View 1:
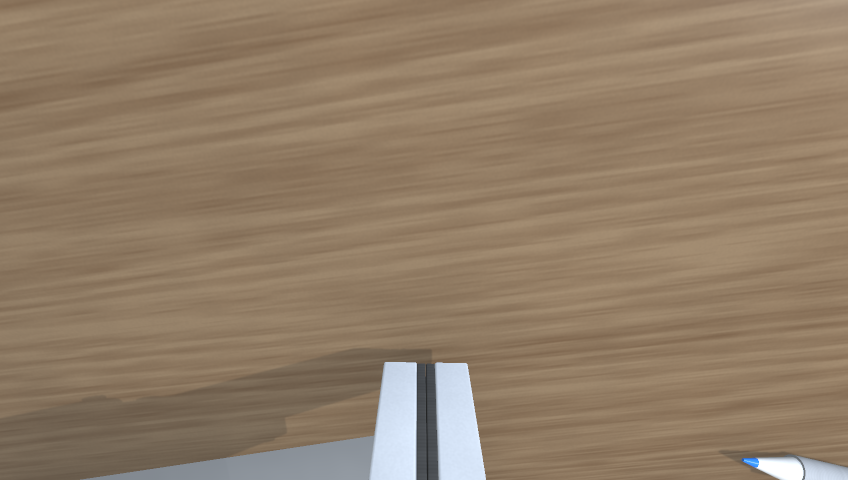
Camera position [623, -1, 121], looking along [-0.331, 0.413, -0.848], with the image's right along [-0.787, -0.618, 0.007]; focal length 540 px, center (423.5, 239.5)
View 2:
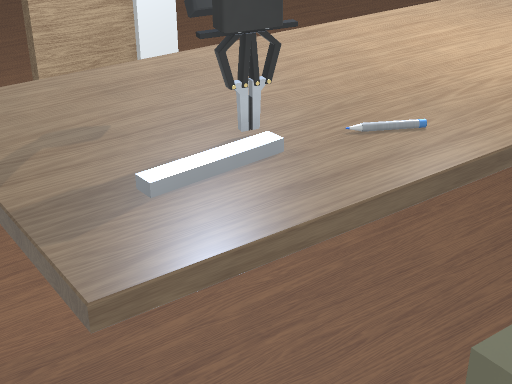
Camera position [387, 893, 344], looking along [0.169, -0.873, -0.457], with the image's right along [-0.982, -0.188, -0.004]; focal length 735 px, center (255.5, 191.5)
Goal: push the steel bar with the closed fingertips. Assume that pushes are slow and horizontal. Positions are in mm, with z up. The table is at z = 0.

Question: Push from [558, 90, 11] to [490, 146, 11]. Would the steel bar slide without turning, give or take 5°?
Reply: No
